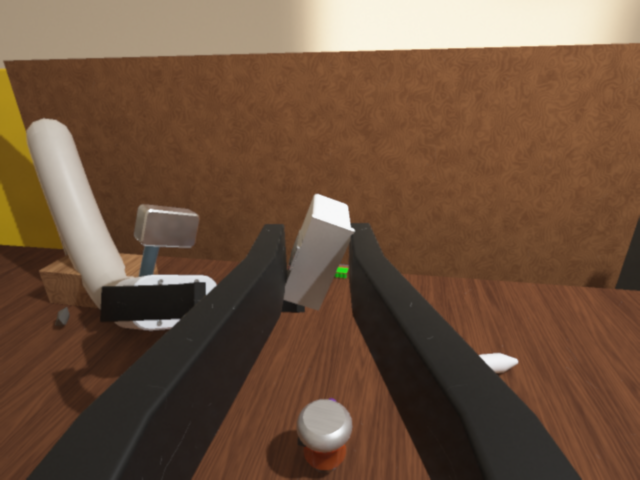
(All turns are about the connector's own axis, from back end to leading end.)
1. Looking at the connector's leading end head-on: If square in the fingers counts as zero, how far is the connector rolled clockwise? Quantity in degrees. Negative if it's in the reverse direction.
-21.7
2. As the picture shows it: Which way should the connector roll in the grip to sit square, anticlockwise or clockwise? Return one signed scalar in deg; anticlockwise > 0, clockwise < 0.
21.7
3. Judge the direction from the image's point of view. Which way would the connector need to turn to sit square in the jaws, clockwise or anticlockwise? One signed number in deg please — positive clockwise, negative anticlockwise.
-21.7
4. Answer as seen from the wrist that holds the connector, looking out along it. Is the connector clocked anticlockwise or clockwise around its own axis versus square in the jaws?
Clockwise
